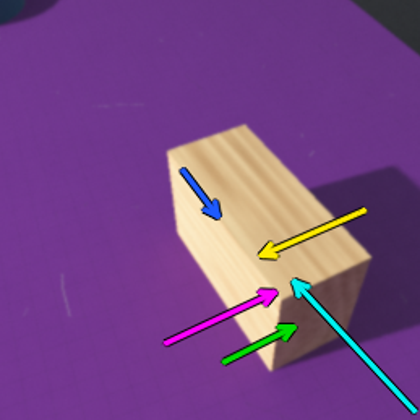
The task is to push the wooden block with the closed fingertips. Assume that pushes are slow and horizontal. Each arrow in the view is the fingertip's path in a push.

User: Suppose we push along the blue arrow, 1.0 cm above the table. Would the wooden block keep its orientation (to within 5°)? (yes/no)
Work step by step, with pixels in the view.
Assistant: The push goes from (183, 170) to (217, 216).
In the view, it goes mostly down.
The center of mass is at (257, 242). Projected to the push's height, it's at (256, 266).
The push's line passes through the center of mass.
Pushing down, through the center of mass, slides it with almost no turn.
Answer: yes
